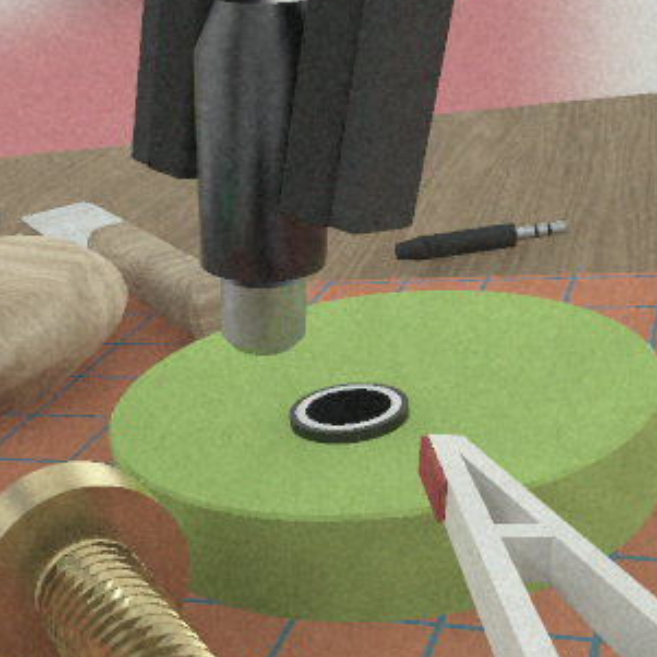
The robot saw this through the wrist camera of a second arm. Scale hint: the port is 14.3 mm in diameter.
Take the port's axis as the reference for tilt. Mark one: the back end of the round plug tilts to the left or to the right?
right
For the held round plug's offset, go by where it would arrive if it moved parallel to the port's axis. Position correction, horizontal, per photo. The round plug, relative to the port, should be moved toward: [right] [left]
Right
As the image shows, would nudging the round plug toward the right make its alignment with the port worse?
No
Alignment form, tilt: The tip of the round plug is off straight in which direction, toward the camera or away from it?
The tip is off straight by 2° away from the camera.
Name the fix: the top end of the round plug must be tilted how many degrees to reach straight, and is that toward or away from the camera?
2 degrees away from the camera
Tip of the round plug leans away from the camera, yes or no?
Yes
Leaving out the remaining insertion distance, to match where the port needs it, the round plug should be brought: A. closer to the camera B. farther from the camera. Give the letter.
A
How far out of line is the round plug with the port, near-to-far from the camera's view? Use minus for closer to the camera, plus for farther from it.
+3.1 mm
